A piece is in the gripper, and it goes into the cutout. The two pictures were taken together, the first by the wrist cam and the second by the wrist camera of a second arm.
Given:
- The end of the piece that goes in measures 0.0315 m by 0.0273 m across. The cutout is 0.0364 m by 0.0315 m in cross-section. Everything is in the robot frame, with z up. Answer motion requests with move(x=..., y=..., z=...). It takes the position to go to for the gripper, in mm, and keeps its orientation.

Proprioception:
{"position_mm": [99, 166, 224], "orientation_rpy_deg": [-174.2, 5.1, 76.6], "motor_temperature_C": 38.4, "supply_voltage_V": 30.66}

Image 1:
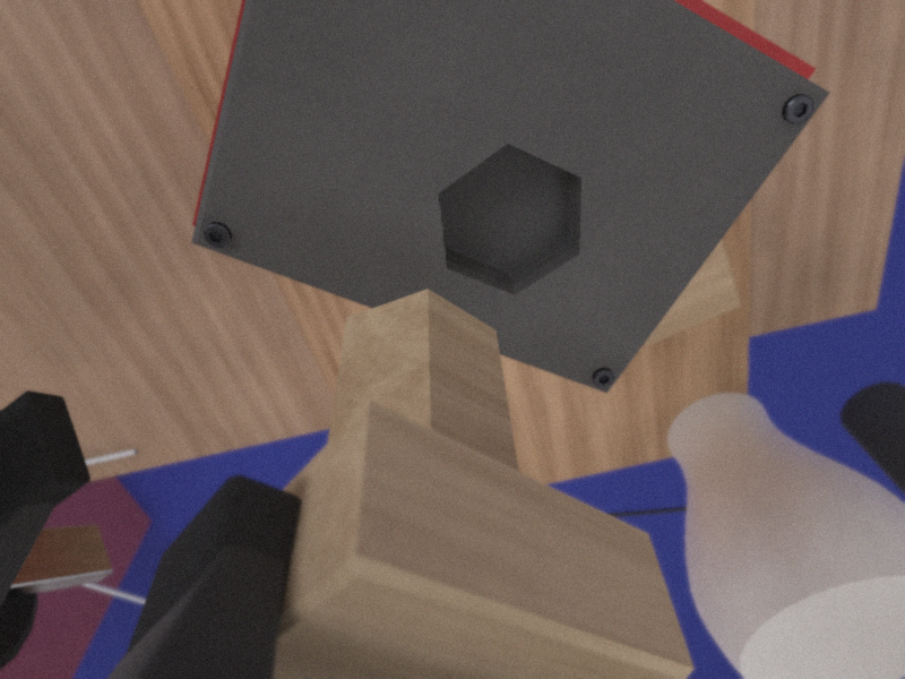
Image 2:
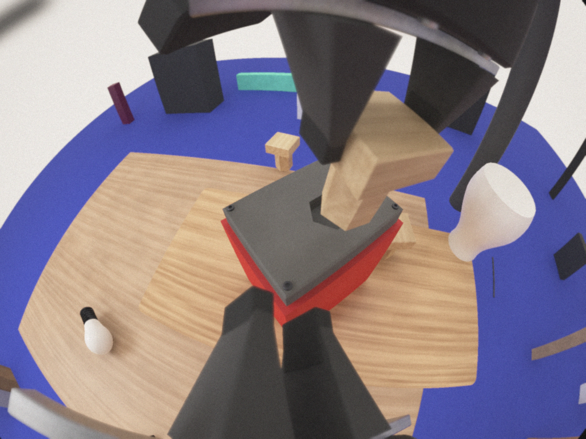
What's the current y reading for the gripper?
166
